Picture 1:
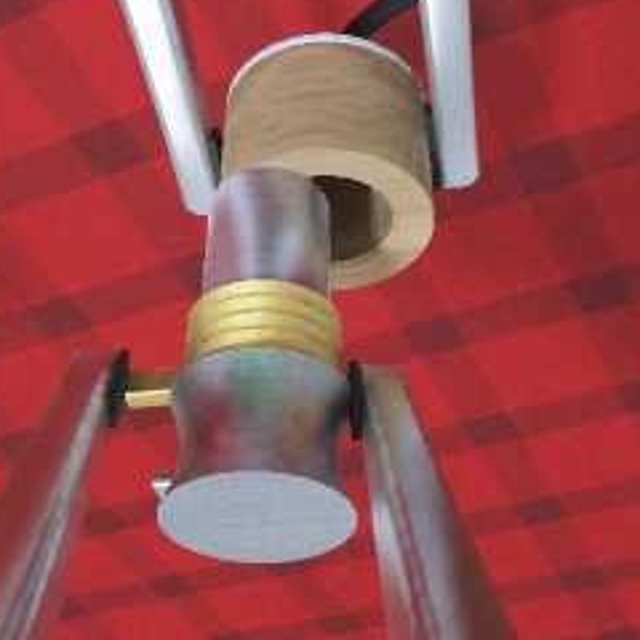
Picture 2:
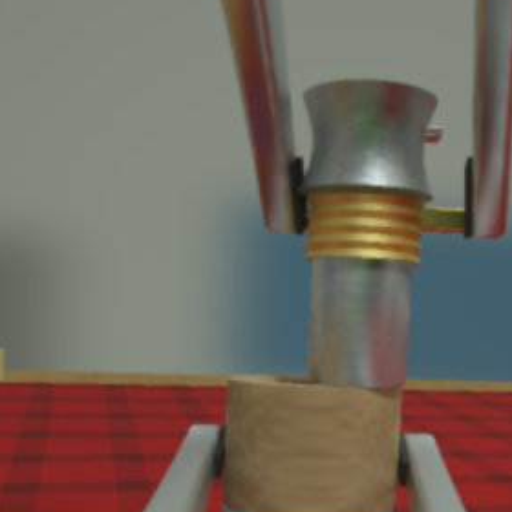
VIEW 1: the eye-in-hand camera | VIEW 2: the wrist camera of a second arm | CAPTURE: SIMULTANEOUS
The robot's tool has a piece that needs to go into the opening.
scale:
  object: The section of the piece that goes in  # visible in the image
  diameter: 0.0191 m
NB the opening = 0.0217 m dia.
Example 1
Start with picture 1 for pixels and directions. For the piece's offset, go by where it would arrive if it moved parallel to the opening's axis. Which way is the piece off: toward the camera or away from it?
Toward the camera, 4.3 mm.
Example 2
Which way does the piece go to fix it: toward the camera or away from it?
Away from the camera, 4.3 mm.
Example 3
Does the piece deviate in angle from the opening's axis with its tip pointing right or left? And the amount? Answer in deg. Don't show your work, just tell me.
0°
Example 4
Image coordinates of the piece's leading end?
(269, 206)
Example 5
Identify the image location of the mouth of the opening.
(325, 224)
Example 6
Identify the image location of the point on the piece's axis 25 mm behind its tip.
(264, 334)
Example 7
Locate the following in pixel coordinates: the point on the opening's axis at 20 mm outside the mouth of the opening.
(325, 324)
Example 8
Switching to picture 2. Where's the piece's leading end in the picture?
(356, 383)
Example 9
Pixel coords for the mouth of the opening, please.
(315, 380)
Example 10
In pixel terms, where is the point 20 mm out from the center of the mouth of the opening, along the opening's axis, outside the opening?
(319, 281)
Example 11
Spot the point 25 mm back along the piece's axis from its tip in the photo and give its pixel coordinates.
(362, 255)
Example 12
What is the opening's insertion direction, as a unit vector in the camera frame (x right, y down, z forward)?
[-0.05, 1.00, 0.04]
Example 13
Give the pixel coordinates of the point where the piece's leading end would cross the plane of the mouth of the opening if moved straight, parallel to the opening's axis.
(356, 384)
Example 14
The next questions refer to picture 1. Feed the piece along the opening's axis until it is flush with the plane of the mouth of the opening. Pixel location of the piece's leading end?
(269, 206)
